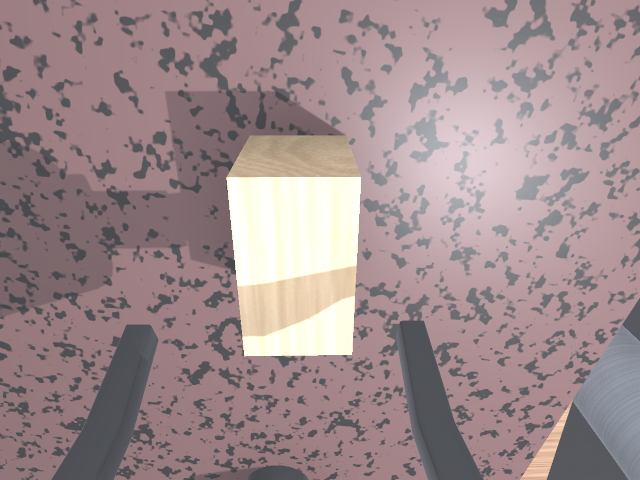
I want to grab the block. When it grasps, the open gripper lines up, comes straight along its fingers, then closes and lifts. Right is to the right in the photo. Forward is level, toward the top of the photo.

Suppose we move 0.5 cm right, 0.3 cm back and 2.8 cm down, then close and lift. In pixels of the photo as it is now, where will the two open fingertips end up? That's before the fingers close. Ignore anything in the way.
(198, 288) and (397, 286)

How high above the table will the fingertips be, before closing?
4.7 cm

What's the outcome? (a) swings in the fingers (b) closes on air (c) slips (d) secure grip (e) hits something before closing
d

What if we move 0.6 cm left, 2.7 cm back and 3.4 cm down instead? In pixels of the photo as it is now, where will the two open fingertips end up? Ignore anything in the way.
(181, 330) and (361, 327)

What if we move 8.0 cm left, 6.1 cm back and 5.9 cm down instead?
(50, 357) and (199, 354)

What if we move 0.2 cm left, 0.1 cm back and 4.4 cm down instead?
(187, 262) and (370, 260)

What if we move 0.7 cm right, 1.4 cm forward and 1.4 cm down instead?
(185, 265) and (415, 263)

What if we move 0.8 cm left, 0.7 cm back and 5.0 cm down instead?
(178, 268) and (353, 266)

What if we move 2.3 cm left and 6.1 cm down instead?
(147, 239) and (316, 238)

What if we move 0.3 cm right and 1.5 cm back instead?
(172, 372) and (401, 368)
